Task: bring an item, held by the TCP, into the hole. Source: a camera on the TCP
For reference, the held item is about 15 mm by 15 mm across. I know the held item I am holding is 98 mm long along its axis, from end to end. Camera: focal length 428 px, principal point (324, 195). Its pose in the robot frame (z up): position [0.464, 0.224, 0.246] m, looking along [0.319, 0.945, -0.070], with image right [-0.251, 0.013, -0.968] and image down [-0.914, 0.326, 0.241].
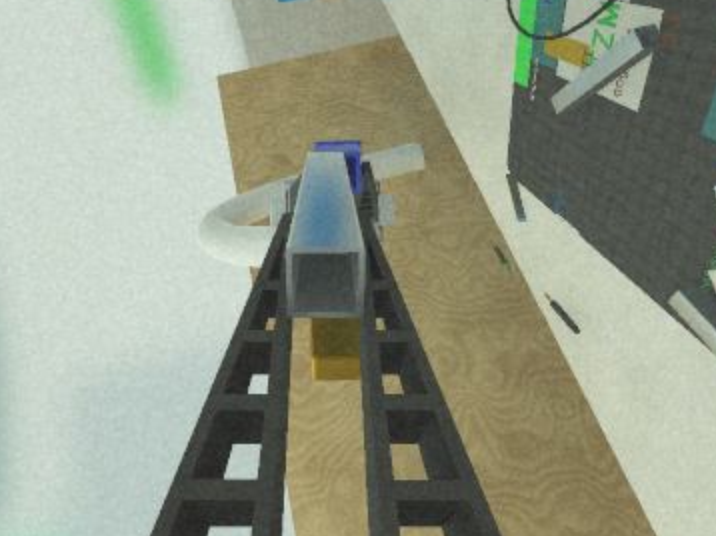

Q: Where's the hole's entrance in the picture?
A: (339, 173)

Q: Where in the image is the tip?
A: (325, 170)

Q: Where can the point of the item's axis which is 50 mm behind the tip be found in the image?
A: (325, 207)

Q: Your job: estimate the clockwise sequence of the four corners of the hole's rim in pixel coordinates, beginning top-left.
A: (323, 158), (355, 156), (356, 188), (324, 189)

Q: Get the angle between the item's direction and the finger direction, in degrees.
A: 28°

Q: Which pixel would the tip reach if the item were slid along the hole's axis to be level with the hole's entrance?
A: (325, 156)

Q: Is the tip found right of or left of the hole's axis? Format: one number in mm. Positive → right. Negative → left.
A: -7

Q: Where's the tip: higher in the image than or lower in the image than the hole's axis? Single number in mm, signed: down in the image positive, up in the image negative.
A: -8

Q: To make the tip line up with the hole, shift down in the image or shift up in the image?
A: Down

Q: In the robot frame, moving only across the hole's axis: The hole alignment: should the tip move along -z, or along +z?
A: -z

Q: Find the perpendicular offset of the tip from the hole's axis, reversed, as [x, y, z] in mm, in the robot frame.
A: [-8.3, 4.9, -5.0]

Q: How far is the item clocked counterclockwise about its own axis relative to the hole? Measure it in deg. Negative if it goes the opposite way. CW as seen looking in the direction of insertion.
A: -2

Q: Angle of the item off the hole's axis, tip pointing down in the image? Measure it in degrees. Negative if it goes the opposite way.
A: 0

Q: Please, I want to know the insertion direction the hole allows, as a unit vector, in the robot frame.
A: [0.56, 0.82, -0.14]

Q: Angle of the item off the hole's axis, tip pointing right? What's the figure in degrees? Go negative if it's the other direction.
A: 0
